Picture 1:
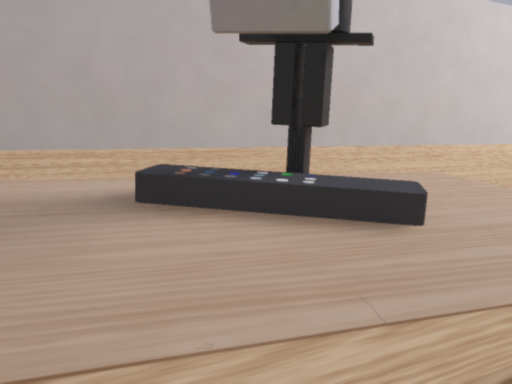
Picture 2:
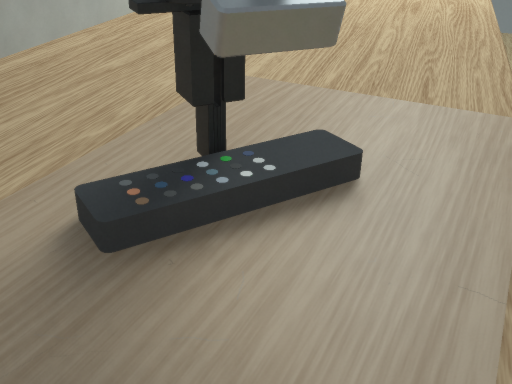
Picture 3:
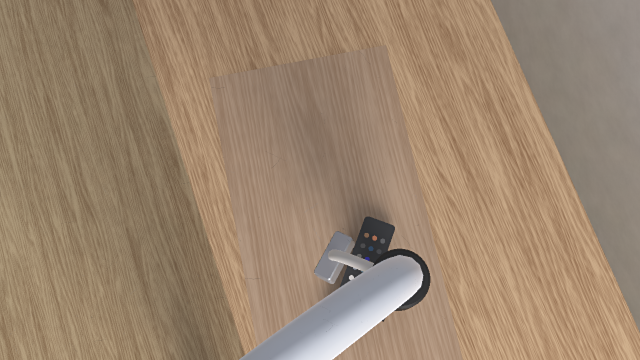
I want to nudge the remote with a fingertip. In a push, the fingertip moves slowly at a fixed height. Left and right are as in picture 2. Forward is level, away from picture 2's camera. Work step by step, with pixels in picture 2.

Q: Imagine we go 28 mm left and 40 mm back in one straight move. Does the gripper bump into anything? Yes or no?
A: Path of the gripper's tip: [211, 156] to [159, 183]
Height above the table: 8 mm to 8 mm
After 12 mm, a finger hits the remote at [213, 153].
Answer: Yes
